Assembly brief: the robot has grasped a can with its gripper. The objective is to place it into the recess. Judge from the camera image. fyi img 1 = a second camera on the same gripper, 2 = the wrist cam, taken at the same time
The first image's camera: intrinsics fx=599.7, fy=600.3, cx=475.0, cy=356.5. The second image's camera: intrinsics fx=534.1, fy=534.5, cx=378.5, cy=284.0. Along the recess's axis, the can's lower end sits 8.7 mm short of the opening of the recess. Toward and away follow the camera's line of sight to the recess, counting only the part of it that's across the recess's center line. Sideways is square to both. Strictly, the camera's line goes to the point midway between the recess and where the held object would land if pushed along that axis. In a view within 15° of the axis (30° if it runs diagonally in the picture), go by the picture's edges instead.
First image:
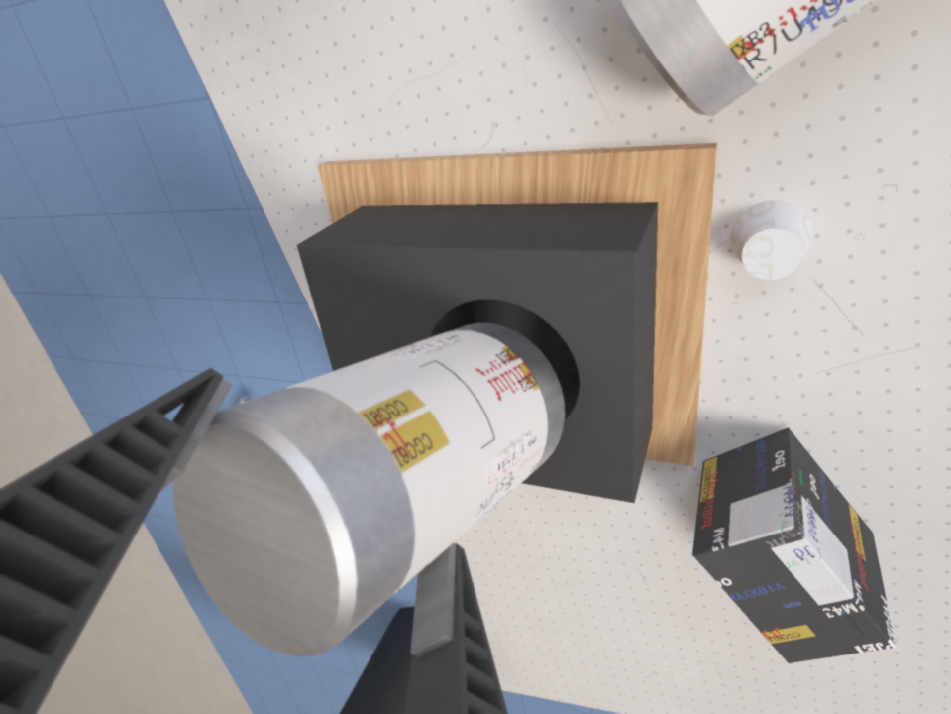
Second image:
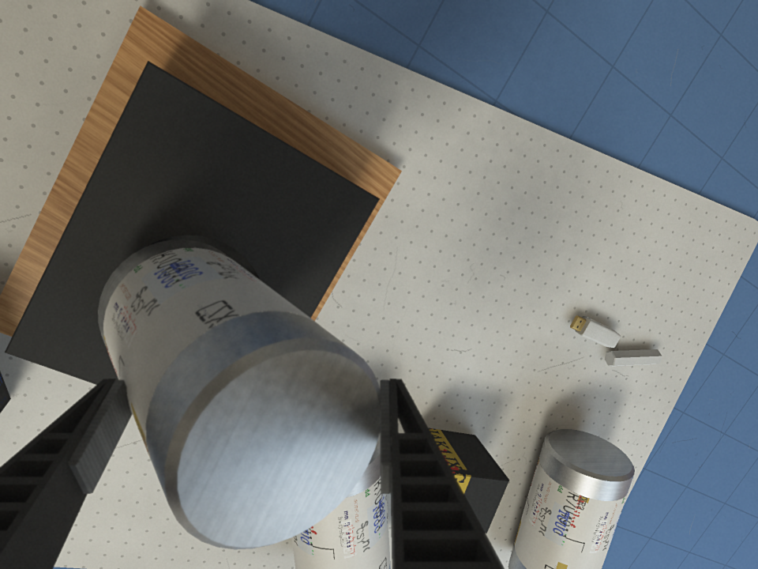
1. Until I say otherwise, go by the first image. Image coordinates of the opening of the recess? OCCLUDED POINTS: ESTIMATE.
(500, 372)

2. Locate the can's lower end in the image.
(493, 399)

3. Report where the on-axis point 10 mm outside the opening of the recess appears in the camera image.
(489, 389)

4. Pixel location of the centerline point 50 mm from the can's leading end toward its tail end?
(399, 454)

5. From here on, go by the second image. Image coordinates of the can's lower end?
(177, 308)

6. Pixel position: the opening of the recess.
(191, 304)

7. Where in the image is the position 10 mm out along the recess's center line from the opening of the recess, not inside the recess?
(190, 314)

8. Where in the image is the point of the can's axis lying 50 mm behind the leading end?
(221, 364)

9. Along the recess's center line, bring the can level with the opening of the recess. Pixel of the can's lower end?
(179, 300)

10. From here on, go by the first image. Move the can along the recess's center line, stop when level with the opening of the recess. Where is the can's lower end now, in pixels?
(502, 385)

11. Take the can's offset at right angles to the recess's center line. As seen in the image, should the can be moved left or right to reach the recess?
Left

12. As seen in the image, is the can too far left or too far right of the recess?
Too far right

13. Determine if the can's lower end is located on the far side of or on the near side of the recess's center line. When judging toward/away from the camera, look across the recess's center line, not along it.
far side

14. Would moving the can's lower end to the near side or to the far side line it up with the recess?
near side

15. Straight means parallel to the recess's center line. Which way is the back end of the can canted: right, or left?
It's canted left.

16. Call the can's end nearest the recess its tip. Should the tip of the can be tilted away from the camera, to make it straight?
No

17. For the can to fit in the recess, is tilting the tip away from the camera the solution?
No

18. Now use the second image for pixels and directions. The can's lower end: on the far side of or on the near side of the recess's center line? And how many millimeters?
near side, 1.0 mm

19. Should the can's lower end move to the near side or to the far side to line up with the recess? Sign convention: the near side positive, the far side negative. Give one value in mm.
-1.0

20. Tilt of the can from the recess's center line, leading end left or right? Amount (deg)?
left, 18 degrees

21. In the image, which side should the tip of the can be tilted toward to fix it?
Right

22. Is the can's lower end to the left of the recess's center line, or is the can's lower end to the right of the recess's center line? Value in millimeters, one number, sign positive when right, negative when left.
-4.9

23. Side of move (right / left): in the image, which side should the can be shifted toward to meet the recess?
Right
